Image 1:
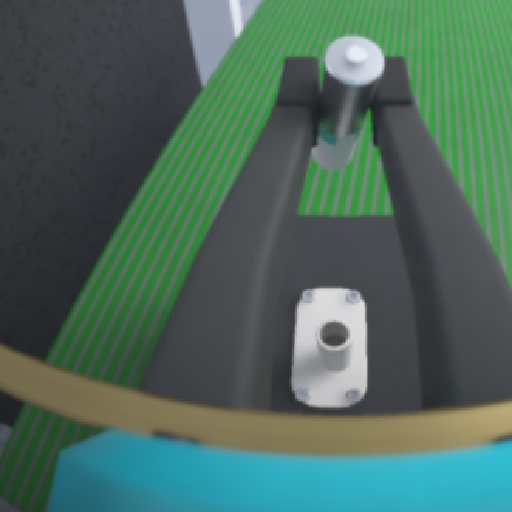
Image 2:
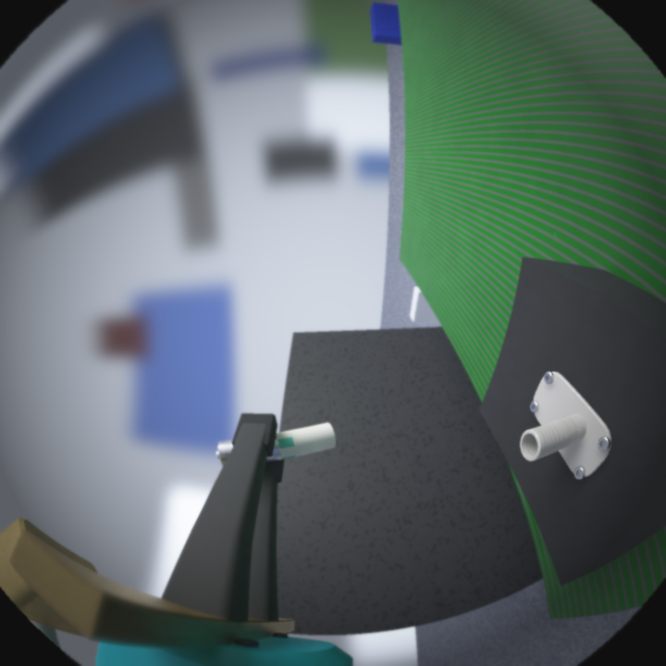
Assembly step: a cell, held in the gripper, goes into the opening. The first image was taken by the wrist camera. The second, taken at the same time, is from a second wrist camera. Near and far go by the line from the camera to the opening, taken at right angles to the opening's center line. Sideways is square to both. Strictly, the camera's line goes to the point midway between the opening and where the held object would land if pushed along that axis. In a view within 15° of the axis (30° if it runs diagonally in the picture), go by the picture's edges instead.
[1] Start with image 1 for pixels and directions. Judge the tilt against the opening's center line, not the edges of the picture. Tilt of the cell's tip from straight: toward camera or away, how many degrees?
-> Away, 21°

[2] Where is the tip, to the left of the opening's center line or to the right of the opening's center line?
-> right

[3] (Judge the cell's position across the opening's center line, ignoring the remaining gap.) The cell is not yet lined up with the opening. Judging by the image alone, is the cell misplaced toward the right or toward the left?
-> Toward the right

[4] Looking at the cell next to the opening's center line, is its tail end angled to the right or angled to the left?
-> right

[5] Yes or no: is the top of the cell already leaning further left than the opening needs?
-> no

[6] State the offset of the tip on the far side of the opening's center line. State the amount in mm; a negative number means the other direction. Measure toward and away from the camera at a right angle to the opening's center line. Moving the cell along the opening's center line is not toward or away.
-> 20.5
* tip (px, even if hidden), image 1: [332, 152]
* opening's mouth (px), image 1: [334, 334]
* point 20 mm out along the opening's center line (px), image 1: [333, 316]
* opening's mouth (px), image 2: [529, 445]
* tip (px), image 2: [331, 435]
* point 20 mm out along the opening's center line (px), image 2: [493, 456]
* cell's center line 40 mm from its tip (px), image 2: [230, 453]
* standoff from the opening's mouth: 83.8 mm
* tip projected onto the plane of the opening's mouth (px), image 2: [509, 412]
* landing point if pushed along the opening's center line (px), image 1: [337, 288]

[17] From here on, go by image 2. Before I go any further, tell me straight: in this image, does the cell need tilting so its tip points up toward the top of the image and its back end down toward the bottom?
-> No
